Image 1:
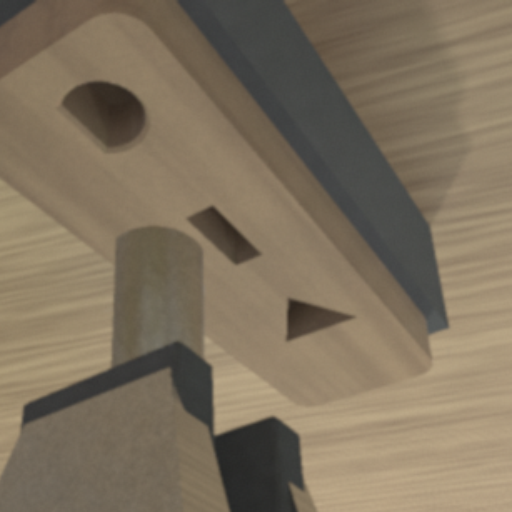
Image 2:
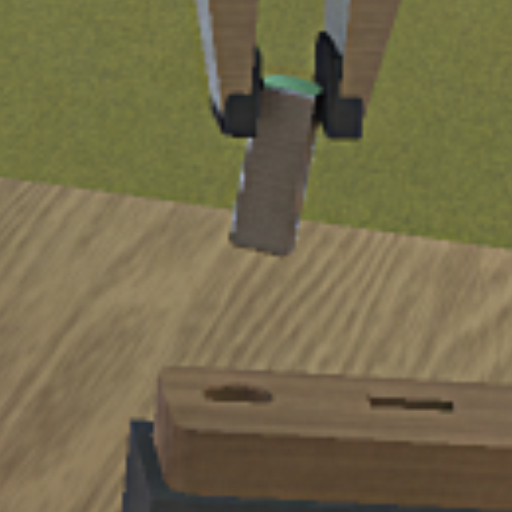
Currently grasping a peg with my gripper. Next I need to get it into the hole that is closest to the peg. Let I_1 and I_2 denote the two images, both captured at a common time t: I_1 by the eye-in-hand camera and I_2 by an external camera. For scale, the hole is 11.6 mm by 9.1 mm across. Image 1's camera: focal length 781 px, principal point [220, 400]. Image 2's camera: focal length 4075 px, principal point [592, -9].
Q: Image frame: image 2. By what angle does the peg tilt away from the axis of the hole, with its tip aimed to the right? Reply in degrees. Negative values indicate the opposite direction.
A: -5

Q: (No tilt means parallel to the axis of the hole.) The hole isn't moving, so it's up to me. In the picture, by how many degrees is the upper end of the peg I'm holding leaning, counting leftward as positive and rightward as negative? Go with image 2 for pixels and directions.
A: -5°
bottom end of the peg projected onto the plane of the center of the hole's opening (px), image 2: [245, 381]
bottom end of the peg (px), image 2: [260, 247]
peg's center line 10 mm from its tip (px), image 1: [155, 325]
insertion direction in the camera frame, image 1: [-0.03, -0.89, 0.46]
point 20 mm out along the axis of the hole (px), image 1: [96, 236]

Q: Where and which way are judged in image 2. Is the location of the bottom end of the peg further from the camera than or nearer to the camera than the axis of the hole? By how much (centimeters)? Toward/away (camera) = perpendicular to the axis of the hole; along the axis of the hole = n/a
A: further, 0.78 cm

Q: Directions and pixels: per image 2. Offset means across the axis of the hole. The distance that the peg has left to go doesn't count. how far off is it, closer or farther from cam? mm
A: farther, 7.8 mm
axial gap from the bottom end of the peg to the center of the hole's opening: 2.40 cm
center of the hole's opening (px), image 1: [103, 119]
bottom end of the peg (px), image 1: [156, 250]
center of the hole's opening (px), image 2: [236, 394]

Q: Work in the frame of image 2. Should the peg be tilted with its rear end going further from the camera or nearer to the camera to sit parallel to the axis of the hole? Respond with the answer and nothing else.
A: further

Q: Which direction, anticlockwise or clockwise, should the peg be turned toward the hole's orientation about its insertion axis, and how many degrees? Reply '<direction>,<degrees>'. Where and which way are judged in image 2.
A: anticlockwise,18

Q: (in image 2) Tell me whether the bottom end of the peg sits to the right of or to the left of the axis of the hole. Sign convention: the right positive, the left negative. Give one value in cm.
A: 0.14

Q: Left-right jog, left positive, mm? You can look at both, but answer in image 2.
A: 1.4 mm
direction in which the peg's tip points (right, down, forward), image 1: [-0.02, -0.93, 0.37]
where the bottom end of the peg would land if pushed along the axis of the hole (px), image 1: [158, 106]
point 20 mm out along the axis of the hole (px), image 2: [248, 281]
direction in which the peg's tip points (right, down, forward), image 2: [-0.20, 0.95, 0.25]
